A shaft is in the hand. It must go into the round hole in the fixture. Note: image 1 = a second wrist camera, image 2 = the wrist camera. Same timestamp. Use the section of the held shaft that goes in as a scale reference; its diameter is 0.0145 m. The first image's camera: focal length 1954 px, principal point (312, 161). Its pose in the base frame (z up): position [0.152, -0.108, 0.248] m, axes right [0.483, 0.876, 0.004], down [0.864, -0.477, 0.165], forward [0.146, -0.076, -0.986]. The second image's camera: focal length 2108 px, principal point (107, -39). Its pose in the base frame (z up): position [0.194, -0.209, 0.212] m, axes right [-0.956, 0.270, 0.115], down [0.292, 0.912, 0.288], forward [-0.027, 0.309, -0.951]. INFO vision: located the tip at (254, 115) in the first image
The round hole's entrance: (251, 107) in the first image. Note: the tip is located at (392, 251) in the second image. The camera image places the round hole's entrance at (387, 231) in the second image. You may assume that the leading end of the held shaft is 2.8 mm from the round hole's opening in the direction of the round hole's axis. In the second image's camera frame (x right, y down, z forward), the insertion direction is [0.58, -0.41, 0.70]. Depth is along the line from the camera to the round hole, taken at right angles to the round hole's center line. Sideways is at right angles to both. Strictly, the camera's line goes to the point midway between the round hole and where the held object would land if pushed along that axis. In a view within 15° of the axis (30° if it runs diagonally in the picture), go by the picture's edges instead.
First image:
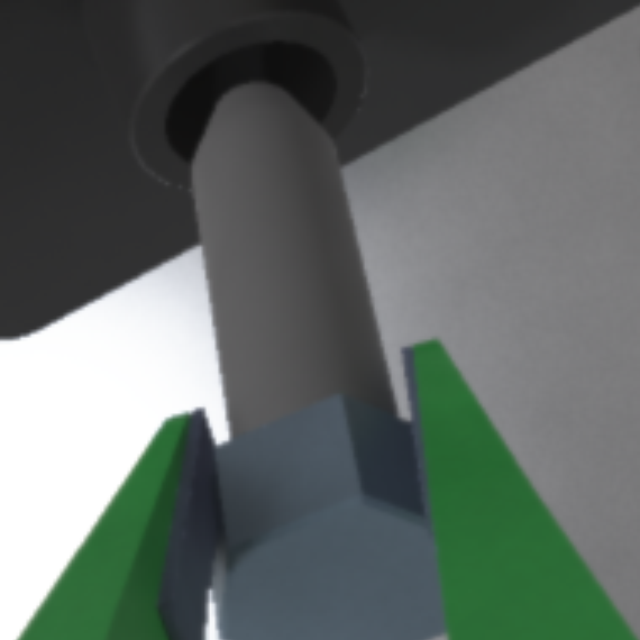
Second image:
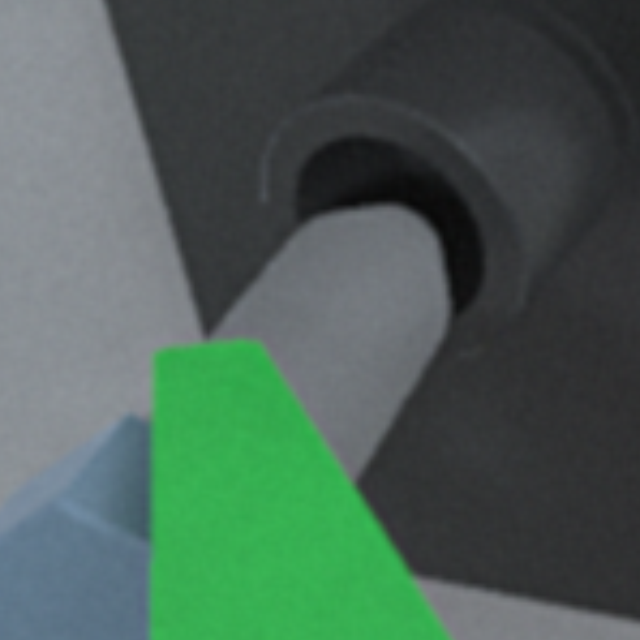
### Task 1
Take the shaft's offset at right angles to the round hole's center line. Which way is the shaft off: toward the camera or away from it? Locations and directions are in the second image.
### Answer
Toward the camera, 1.4 mm.
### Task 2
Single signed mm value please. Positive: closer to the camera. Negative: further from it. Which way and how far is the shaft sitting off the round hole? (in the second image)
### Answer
1.4
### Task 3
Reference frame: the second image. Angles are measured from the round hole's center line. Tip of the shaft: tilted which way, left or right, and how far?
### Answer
4° to the left
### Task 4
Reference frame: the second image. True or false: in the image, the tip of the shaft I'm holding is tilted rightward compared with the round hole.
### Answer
False
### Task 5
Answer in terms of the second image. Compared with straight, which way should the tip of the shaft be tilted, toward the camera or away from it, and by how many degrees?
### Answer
Toward the camera, 15°
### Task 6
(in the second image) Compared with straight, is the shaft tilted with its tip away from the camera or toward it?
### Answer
It's tilted with its tip away from the camera.
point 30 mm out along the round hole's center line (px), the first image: (353, 331)
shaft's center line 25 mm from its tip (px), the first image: (286, 281)
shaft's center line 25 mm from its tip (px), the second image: (295, 387)
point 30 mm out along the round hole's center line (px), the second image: (195, 429)
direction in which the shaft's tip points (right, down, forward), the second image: [0.41, -0.28, 0.87]
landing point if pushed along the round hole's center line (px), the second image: (408, 235)
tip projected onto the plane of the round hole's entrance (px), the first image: (246, 96)
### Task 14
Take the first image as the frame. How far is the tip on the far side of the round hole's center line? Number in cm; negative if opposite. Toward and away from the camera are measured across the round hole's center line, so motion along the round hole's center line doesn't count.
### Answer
-0.20
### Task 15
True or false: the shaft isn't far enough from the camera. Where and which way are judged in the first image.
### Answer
True
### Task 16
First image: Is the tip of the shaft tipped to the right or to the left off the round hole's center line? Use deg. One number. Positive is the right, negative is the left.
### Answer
+8
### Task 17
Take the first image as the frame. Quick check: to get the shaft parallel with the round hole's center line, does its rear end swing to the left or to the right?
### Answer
right
